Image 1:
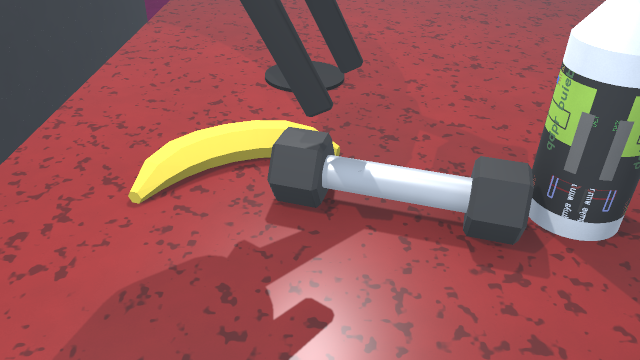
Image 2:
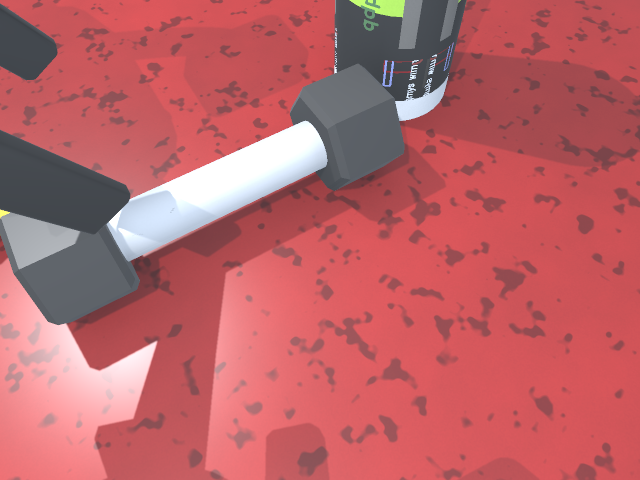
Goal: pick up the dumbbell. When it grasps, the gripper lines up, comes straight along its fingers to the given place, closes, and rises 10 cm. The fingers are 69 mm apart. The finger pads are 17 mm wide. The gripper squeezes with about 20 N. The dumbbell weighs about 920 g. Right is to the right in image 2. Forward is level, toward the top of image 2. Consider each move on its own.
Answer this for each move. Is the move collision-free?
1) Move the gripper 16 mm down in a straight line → Yes
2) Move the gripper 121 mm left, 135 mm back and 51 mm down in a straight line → Yes
